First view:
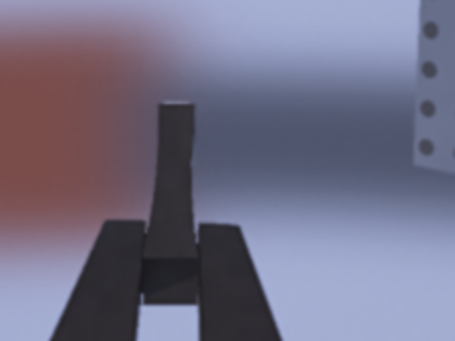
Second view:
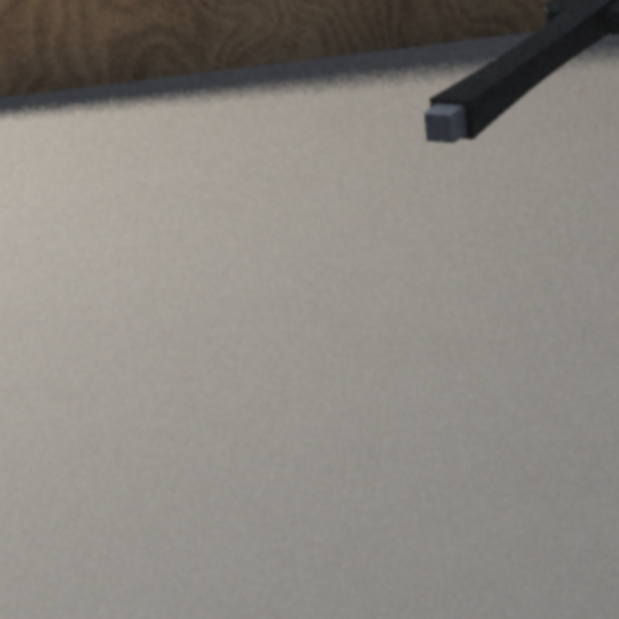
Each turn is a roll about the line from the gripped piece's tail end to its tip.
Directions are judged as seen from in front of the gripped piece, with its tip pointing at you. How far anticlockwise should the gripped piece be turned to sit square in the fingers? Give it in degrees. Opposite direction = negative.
2
